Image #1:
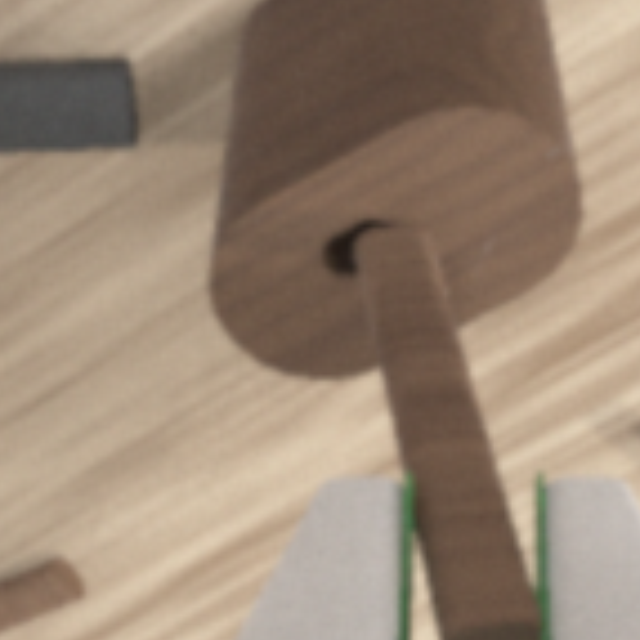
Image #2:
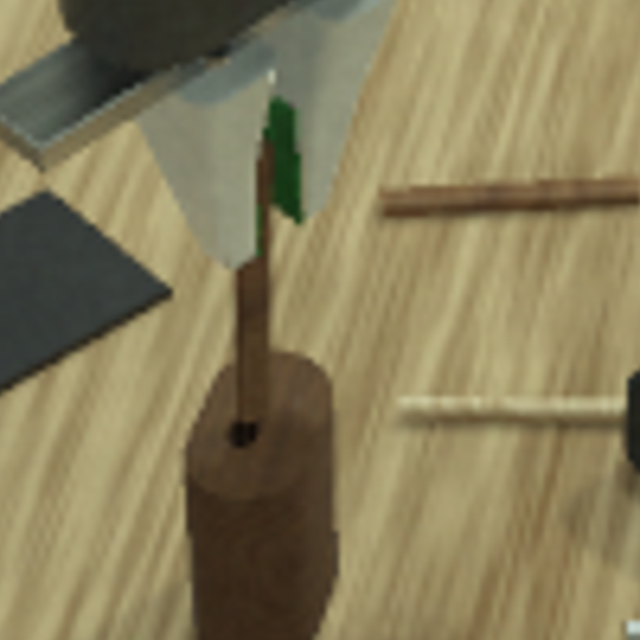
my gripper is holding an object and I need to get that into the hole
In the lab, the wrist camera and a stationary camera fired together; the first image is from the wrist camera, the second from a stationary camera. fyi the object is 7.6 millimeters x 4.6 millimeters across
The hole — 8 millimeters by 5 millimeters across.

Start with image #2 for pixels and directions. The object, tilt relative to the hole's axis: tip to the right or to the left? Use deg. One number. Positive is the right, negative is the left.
-2

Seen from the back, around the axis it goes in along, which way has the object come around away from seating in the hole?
Clockwise

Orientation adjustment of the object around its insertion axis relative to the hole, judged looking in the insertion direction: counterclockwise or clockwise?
counterclockwise

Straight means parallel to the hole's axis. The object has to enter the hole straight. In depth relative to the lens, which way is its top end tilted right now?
Away from the lens

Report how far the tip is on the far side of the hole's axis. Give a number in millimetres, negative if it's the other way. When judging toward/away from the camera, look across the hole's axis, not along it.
3.2
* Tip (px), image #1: [393, 248]
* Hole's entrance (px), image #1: [358, 249]
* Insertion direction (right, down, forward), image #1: [-0.05, -0.54, 0.84]
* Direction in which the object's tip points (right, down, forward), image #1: [-0.16, -0.48, 0.86]
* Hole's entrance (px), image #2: [243, 431]
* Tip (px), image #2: [253, 412]
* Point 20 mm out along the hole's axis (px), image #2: [239, 352]
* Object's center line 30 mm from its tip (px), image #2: [253, 278]
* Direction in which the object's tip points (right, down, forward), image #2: [-0.03, 0.85, 0.53]
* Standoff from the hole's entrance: 1.7 mm
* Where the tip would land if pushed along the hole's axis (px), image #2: [253, 418]
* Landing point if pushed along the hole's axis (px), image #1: [393, 238]

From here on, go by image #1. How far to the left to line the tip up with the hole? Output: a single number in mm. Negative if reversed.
3.5

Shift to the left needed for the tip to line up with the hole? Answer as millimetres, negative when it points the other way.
3.5
